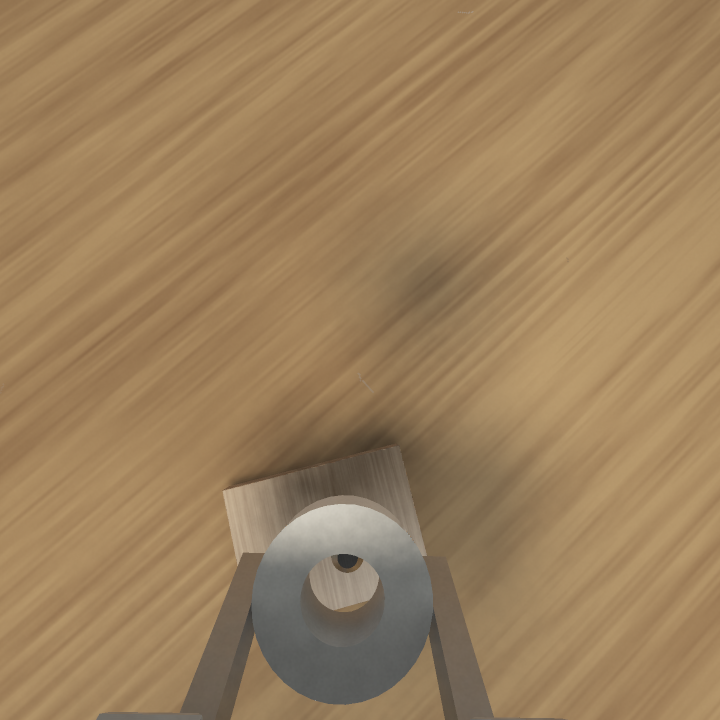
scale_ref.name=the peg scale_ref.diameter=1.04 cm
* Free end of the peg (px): (347, 557)
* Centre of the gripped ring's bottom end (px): (344, 573)
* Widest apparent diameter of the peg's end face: 22 px
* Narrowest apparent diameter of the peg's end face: 20 px
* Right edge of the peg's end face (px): (357, 557)
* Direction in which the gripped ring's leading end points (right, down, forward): [-0.02, 0.22, 0.98]
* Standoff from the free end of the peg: 14.1 mm
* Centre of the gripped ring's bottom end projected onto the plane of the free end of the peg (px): (344, 555)
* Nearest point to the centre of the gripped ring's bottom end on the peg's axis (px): (347, 575)
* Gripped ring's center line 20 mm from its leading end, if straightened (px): (344, 607)

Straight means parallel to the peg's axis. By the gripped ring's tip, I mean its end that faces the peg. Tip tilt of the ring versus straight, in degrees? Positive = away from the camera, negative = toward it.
+5°
